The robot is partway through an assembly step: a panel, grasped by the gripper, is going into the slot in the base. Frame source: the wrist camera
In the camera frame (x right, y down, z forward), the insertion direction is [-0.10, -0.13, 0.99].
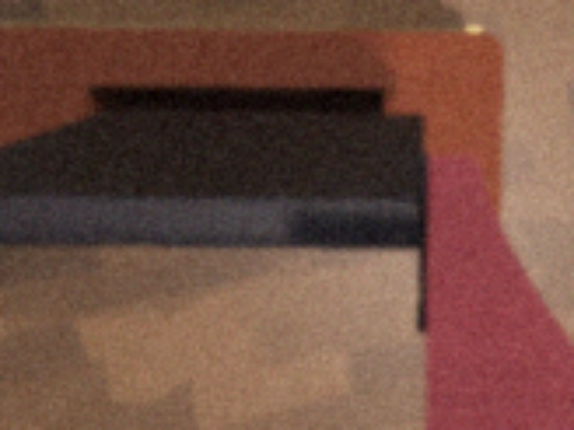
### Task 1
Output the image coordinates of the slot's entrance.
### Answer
x=237, y=105
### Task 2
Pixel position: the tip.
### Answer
x=266, y=126
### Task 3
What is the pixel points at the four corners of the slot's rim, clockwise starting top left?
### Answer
x=86, y=85, x=384, y=87, x=384, y=125, x=87, y=123
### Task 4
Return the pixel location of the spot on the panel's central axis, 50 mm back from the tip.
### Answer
x=210, y=169
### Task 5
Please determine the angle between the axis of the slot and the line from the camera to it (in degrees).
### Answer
6°
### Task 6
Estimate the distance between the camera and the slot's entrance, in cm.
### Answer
22.6 cm
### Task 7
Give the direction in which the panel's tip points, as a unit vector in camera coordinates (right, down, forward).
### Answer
[-0.01, -0.17, 0.99]
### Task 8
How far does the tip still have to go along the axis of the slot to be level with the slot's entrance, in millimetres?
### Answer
Hard to tell from nearly end-on: probably 9 to 32 mm. A side view would settle it.
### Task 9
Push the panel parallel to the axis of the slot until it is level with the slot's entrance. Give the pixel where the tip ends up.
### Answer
x=274, y=116
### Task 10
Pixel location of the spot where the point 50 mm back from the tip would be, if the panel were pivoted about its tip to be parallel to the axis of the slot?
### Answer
x=243, y=156
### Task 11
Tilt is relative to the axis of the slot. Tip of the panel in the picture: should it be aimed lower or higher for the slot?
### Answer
lower
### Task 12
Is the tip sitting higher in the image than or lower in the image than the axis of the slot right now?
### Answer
lower
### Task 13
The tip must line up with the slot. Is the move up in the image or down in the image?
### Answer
up
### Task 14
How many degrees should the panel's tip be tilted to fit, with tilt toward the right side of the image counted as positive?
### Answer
-5°
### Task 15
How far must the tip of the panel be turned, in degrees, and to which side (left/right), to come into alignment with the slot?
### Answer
5 degrees, left
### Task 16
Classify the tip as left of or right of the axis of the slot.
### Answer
right
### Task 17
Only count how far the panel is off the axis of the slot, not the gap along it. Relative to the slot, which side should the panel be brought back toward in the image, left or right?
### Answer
Left
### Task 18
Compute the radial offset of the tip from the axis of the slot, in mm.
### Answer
7.4 mm
